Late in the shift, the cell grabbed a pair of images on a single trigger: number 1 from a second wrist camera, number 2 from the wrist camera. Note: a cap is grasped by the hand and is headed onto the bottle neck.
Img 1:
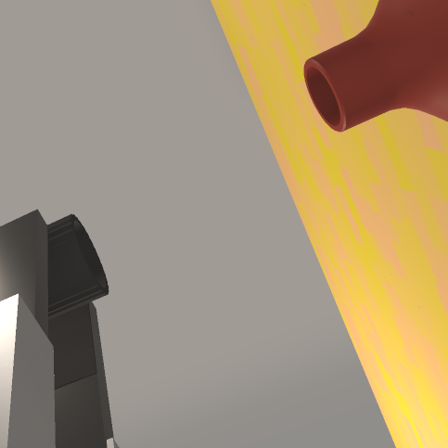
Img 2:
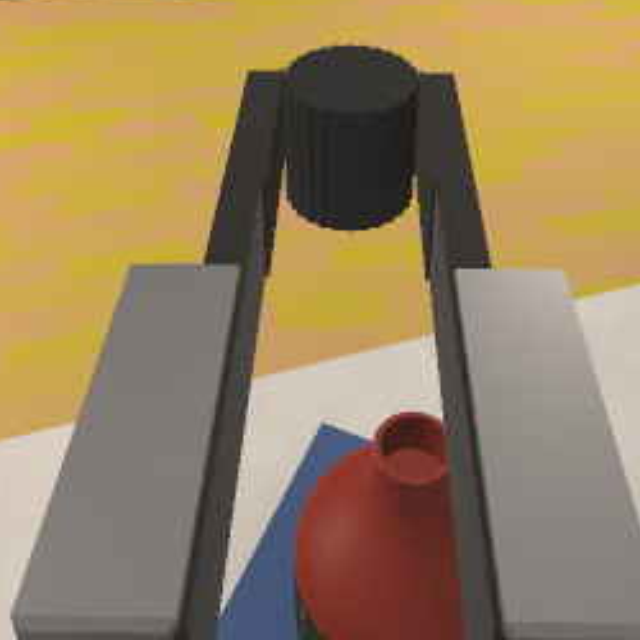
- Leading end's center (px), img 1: (90, 253)
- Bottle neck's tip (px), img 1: (322, 96)
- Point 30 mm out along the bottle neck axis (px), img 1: (226, 140)
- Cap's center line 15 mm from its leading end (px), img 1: (52, 270)
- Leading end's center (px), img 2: (349, 189)
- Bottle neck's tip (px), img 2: (414, 446)
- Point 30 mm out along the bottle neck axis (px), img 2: (420, 370)
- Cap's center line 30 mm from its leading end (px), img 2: (351, 82)
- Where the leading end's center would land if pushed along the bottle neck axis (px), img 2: (345, 429)
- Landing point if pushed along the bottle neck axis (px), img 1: (332, 146)
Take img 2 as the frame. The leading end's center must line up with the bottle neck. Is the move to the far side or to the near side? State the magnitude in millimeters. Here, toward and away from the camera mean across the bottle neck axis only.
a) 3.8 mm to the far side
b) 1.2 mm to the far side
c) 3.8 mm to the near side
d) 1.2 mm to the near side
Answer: c
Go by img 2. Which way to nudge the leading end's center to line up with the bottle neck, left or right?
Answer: Right
